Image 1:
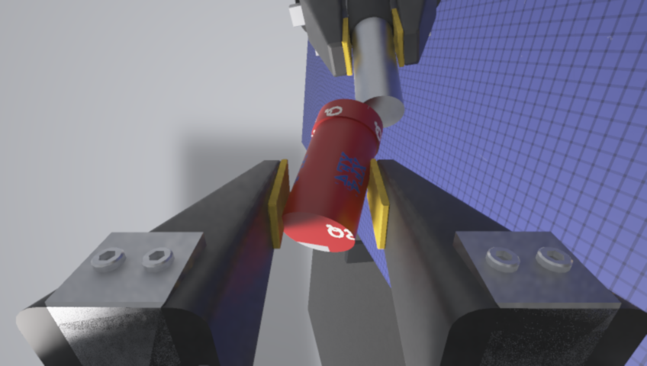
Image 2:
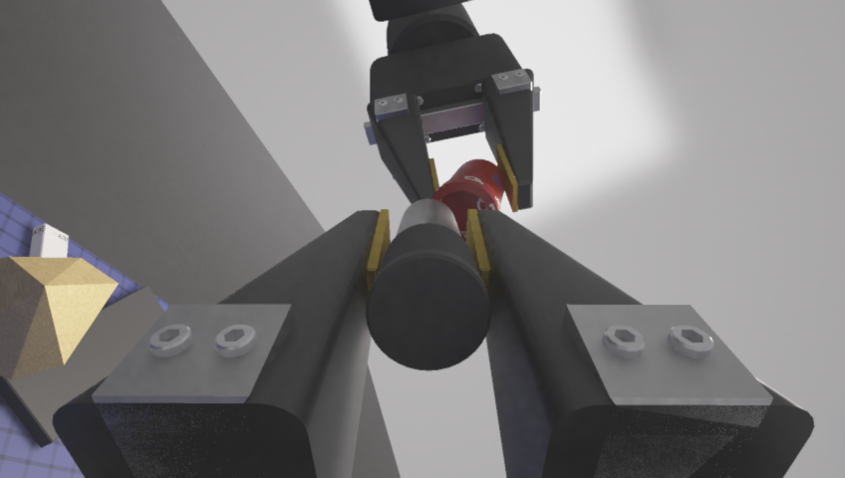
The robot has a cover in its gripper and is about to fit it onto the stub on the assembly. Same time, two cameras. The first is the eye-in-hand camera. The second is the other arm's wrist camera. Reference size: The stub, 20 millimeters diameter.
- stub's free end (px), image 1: (380, 113)
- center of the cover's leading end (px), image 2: (461, 217)

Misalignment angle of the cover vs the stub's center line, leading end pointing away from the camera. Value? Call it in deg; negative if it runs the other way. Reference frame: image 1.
7

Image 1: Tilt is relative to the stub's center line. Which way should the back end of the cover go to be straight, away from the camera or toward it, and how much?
Away from the camera, 7 degrees.
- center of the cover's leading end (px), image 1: (350, 124)
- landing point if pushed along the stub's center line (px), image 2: (463, 220)

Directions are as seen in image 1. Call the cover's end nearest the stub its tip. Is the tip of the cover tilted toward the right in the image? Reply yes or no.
yes
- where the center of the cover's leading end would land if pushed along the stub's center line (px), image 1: (349, 113)
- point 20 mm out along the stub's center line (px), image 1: (384, 152)
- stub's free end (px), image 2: (428, 226)
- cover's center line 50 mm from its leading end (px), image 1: (317, 230)
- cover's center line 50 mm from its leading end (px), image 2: (478, 185)
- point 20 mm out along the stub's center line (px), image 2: (428, 216)

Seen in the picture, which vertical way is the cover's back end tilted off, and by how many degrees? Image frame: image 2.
Up, 8°

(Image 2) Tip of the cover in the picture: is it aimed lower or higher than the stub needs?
lower

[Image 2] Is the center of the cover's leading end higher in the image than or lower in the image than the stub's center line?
higher

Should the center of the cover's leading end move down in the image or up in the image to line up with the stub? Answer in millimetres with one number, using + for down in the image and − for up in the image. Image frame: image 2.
2.2
